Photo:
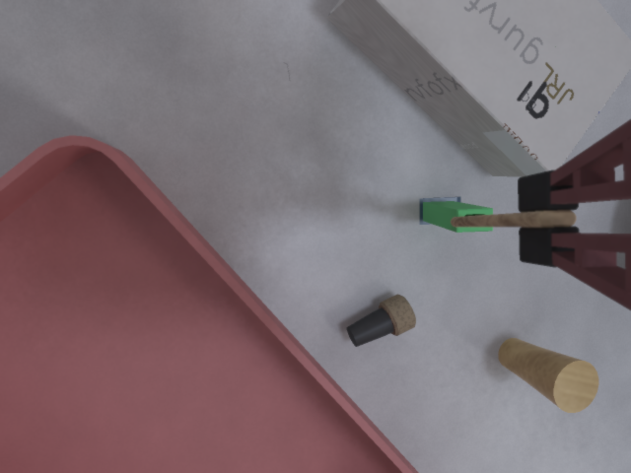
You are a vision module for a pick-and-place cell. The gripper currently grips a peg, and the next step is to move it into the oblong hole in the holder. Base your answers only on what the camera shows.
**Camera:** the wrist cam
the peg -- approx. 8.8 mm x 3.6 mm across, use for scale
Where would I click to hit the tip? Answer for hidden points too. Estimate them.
(462, 221)
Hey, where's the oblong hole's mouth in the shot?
(475, 220)
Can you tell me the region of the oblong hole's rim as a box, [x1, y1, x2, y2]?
[462, 213, 488, 227]
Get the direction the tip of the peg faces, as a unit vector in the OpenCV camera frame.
[0.00, -0.02, 1.00]
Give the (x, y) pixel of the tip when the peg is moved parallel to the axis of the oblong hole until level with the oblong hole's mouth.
(457, 220)
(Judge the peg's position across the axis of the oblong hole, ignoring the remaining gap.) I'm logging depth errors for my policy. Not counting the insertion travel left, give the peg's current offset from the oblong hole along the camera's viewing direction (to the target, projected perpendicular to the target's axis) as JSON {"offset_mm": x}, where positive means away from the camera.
{"offset_mm": -6.6}
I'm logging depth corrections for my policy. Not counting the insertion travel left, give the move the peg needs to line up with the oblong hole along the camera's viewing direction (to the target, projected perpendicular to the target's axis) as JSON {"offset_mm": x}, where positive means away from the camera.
{"offset_mm": 6.6}
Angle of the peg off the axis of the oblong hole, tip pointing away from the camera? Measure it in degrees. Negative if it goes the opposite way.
6
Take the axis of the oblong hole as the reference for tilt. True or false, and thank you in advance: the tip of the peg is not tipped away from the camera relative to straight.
False
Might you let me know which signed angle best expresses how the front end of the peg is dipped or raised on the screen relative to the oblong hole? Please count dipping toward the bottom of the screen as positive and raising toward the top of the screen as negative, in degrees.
+5°
